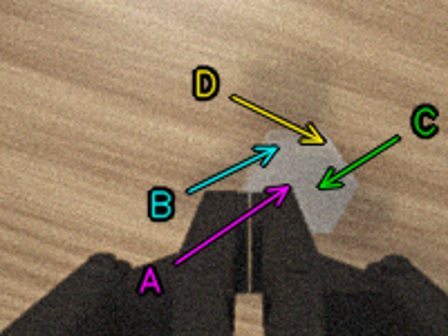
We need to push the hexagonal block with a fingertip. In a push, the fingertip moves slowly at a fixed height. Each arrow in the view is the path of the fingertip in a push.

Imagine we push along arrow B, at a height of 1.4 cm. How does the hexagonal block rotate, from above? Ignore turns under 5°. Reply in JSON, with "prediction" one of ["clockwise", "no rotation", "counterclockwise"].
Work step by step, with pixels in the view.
The push goes from (188, 191) to (275, 148).
In the view, it goes mostly right.
The center of mass is at (299, 181). Projected to the push's height, it's at (300, 185).
The push's line passes above the center of mass.
Pushing right, above the center of mass, turns it clockwise.
Answer: {"prediction": "clockwise"}
